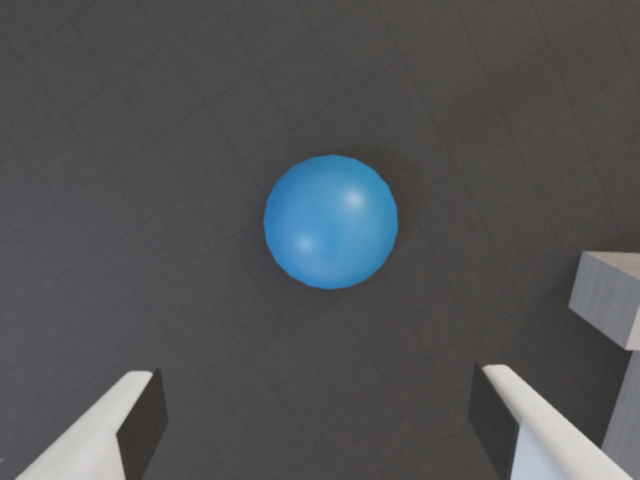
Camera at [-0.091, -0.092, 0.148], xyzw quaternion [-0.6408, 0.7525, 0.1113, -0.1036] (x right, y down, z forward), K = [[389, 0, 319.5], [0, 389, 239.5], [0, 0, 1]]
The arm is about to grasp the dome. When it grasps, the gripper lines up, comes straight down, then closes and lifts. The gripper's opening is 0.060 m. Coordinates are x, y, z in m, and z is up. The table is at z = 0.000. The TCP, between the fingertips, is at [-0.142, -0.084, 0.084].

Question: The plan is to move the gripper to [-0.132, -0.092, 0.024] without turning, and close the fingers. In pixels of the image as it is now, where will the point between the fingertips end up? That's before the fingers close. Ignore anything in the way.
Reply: [334, 243]

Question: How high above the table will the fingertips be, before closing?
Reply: 0.024 m

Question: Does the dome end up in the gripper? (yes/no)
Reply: no

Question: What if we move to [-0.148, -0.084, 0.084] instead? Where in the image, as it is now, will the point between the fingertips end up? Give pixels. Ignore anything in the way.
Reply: [323, 417]
